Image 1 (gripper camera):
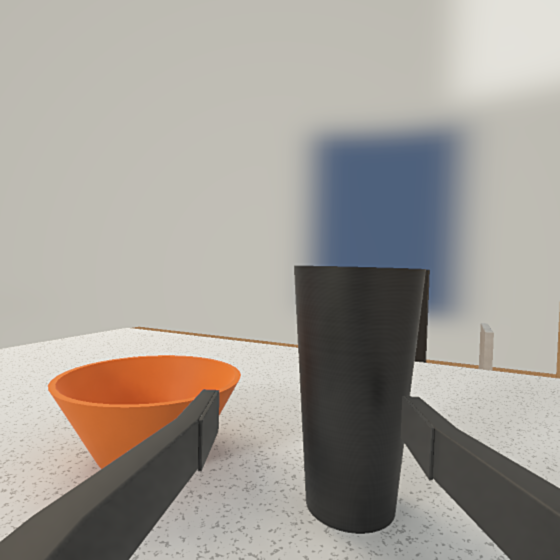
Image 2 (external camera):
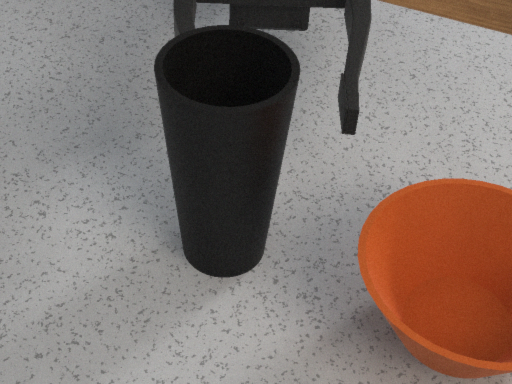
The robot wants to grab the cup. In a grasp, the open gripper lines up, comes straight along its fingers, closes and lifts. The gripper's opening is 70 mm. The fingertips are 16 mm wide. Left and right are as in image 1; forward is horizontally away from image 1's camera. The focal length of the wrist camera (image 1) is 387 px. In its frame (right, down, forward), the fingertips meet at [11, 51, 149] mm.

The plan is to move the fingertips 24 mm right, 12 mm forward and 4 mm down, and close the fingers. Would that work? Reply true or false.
false

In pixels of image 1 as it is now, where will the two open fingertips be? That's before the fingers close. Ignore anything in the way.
[281, 411] and [450, 417]
